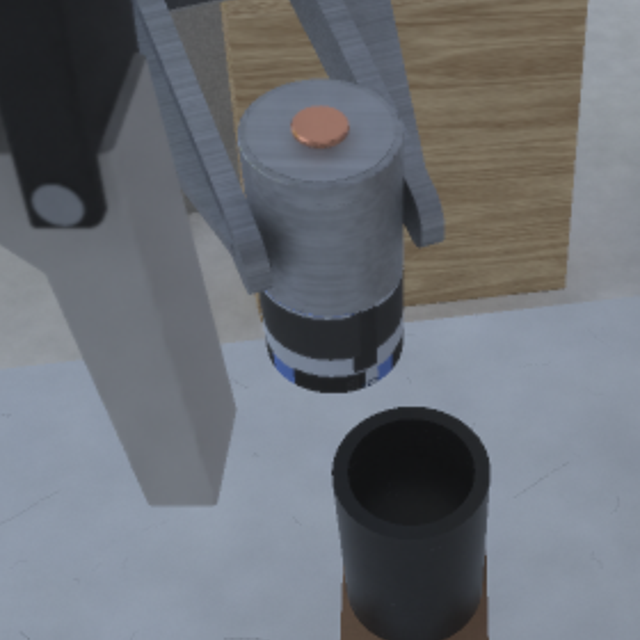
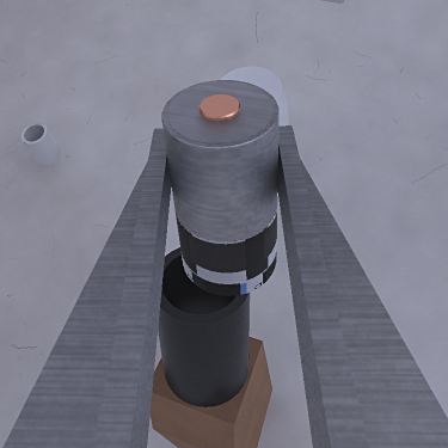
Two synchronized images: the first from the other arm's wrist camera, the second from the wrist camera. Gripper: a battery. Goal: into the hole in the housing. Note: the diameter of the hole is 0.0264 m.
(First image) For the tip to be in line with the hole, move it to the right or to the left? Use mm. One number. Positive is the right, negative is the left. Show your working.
Tip at (335, 341), hole at (411, 470)
Gap along the axis ≈ 28.7 mm
Pushed straight in, it lands at (344, 428)
Its miss has a component of 63.5 px to the left
Scale that way ≈ 4.79 px/mm
Offset = 63.5 / 4.79 = 13.3 mm
So: +13.3
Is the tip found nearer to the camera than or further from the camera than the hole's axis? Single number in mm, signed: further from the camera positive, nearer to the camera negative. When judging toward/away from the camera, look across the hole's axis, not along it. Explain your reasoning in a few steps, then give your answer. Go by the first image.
The first image: tip at (335, 341), hole at (411, 470)
The second image: tip at (229, 257), hole at (200, 280)
Let g be the gap along the axis, d the offset away from the first image's camera, and s the offset to the right in the first image
s ≈ -13.3 mm
In the first image it looks 25.1 mm out along the axis: 0.55 g + 0.84 d + 0.04 s = 25.1
In the second image it looks 5.7 mm out along the axis: 0.63 g - 0.73 d + 0.27 s = 5.7
Solving: g = 28.5 mm, d = 11.9 mm
So: +11.9
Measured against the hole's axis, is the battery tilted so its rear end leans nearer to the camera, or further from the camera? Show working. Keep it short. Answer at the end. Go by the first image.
Tip at (335, 341)
50 mm back along its center line: (320, 130)
If it were straight, that would be at (313, 138)
The difference has a component of 8.4 px further from the camera
At about 4.46 px/mm, that's 8.4 / 4.46 = 1.9 mm
Its rear end leans asin(1.9 / 50) = 2° that way, so its tip points nearer to the camera
So: further
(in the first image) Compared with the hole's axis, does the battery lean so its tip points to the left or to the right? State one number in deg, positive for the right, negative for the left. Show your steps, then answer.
Tip at (335, 341)
50 mm back along its center line: (320, 130)
If it were straight, that would be at (313, 138)
The difference has a component of 7.4 px to the right
At about 6.41 px/mm, that's 7.4 / 6.41 = 1.2 mm
Its rear end leans asin(1.2 / 50) = 1° that way, so its tip points to the left
So: -1
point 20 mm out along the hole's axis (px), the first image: (409, 414)
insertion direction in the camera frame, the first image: [-0.03, 0.51, 0.86]
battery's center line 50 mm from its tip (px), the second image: (219, 109)
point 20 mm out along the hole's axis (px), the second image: (198, 238)
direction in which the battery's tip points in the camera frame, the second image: [0.09, 0.79, 0.60]
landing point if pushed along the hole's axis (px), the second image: (230, 319)
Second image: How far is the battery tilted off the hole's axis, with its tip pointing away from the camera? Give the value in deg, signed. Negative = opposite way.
+2
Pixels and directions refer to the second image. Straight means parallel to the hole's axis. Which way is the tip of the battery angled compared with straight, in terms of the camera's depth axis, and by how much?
Away from the camera, 2°
